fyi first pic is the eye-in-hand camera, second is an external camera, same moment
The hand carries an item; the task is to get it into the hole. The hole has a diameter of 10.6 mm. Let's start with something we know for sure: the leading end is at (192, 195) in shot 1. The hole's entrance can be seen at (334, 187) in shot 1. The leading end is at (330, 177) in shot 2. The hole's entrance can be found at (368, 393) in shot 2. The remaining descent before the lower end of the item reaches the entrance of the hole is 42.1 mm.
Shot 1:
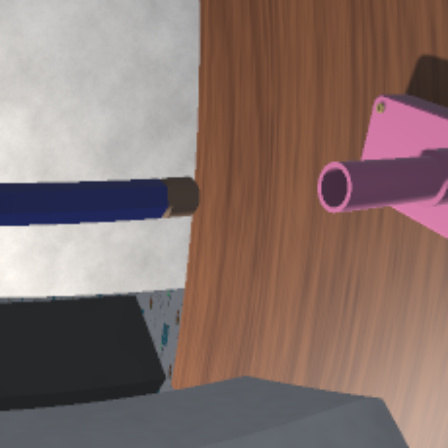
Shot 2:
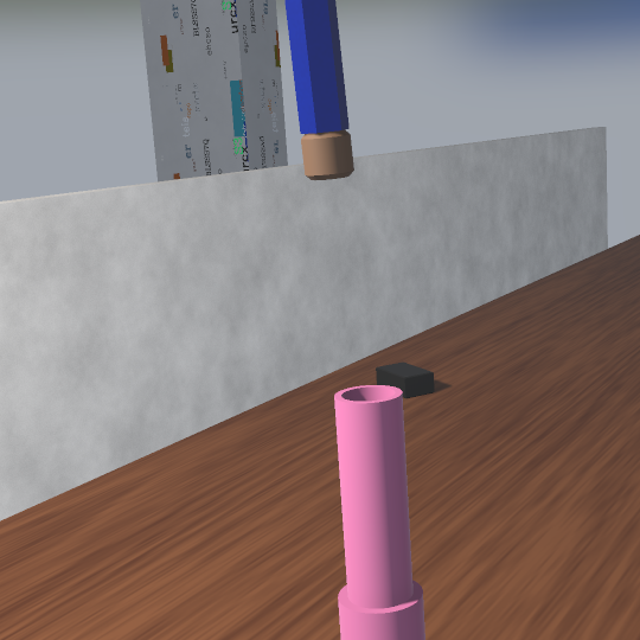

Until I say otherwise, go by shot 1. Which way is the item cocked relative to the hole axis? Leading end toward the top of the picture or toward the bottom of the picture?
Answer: up
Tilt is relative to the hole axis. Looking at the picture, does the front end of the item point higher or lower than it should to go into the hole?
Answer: higher
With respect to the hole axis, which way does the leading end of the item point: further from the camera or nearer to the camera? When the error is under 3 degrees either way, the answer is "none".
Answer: none
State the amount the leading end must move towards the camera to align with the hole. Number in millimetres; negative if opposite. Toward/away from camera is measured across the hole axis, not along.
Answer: 5.1
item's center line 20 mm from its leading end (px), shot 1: (115, 200)
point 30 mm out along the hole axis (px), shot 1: (245, 193)
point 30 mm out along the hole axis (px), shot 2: (359, 241)
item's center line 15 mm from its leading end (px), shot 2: (321, 97)
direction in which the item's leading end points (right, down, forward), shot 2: [0.10, 0.97, 0.22]
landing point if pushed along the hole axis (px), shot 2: (344, 392)
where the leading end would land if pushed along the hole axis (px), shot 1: (321, 188)
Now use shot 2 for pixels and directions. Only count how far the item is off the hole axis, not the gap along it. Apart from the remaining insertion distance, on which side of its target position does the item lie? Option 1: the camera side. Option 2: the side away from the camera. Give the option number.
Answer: 2
